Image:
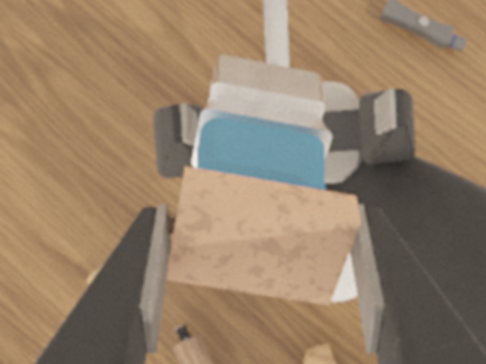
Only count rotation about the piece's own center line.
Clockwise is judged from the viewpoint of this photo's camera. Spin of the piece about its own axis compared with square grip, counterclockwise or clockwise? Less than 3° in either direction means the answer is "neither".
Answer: clockwise
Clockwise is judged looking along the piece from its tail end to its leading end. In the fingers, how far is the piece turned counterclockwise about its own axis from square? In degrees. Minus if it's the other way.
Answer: -11
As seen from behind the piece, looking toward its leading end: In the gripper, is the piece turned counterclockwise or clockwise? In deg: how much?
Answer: clockwise, 11°
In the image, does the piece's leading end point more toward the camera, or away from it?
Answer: away
